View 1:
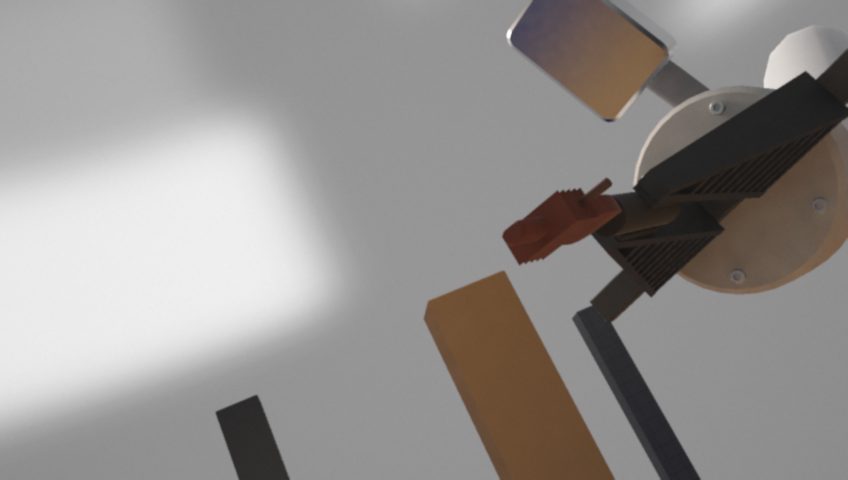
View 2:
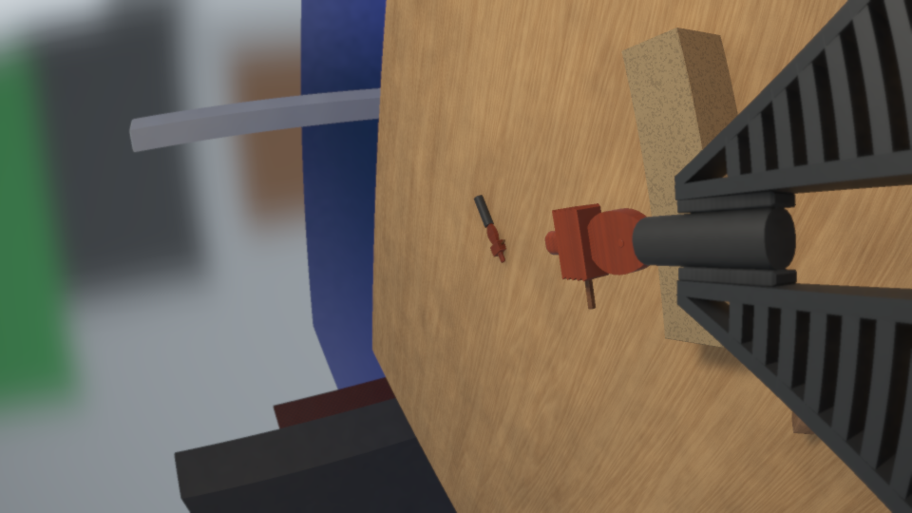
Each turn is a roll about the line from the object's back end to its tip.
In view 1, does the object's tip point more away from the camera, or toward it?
toward

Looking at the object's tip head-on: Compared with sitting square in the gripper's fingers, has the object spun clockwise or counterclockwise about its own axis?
clockwise

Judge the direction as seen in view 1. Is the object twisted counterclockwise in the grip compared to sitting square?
no
